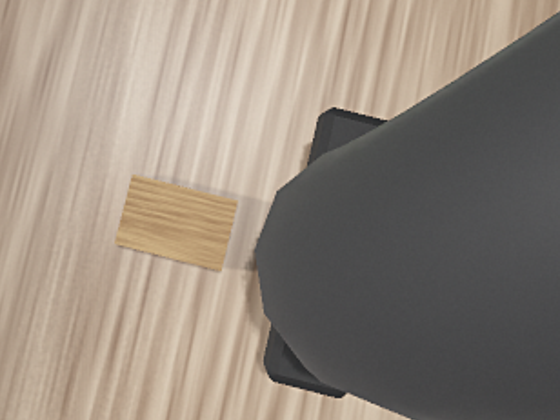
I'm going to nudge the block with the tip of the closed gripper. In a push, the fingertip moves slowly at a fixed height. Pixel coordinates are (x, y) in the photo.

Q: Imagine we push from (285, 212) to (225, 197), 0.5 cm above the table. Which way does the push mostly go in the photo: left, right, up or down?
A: left

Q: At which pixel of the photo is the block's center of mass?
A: (176, 221)

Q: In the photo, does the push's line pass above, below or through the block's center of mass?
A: Above it

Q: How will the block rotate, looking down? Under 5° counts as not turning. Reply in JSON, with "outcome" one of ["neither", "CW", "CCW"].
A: {"outcome": "CCW"}
